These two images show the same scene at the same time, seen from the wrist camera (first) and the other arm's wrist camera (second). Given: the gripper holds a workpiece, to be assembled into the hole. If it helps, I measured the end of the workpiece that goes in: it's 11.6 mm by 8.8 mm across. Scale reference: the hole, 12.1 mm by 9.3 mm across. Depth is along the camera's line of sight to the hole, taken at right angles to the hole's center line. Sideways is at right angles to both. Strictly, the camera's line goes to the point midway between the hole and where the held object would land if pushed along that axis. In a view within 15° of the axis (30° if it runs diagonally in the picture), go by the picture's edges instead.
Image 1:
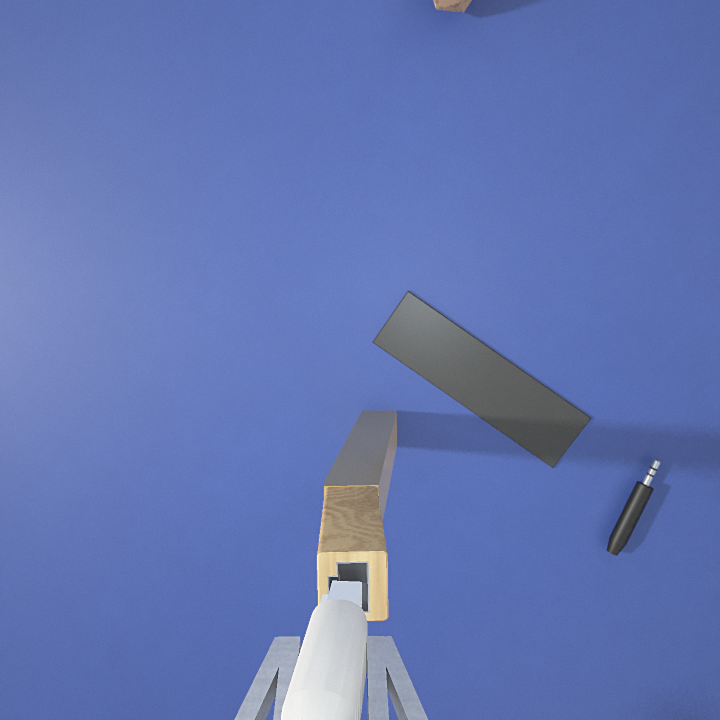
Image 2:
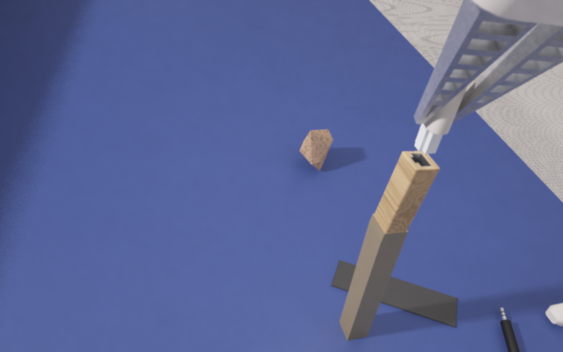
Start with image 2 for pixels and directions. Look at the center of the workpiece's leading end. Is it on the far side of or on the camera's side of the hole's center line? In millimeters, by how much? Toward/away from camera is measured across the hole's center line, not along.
Camera's side, 1.0 mm
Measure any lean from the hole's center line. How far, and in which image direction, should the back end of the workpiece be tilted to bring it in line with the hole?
4° to the right
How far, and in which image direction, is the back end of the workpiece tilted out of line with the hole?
4° to the left
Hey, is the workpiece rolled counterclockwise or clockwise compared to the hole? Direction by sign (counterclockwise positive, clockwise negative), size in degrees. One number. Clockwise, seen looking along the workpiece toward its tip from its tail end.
-1
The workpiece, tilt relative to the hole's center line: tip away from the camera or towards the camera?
Away
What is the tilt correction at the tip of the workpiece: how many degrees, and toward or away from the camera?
4° toward the camera
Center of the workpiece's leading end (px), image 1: (347,605)
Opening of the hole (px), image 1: (352,587)
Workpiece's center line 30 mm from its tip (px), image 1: (329,688)
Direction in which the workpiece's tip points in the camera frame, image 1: [0.08, -0.11, 0.99]
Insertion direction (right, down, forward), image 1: [-0.02, -0.10, 0.99]
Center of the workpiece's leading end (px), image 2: (425,147)
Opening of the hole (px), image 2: (421,159)
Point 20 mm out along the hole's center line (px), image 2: (435,131)
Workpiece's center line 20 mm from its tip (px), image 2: (436,118)
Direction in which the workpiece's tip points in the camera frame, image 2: [-0.09, 0.76, 0.65]
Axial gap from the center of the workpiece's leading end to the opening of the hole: 8.7 mm
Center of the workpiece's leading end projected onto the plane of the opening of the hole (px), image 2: (419,159)
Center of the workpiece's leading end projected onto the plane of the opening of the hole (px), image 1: (347,587)
